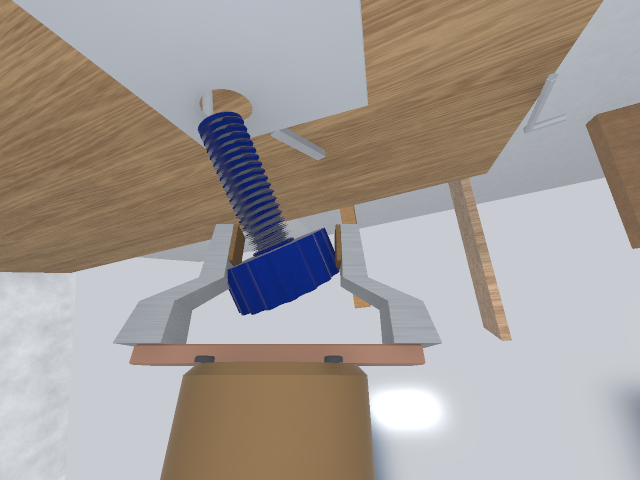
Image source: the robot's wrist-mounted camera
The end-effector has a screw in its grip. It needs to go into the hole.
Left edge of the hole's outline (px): (199, 107)
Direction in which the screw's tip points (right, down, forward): [-0.39, -0.92, -0.07]
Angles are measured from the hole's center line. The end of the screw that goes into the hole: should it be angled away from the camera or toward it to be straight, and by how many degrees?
Away from the camera, 9°
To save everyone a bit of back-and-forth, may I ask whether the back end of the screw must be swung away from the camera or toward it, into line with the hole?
Toward
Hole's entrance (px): (227, 110)
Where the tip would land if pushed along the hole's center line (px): (219, 116)
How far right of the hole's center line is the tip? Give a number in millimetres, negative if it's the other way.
-3.1
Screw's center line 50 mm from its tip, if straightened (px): (227, 238)
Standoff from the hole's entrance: 3.4 mm
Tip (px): (220, 123)
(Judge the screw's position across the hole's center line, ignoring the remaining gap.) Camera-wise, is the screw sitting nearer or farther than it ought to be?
farther
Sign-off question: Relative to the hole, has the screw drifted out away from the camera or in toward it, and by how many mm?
Out away from the camera, 4.4 mm
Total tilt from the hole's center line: 21°
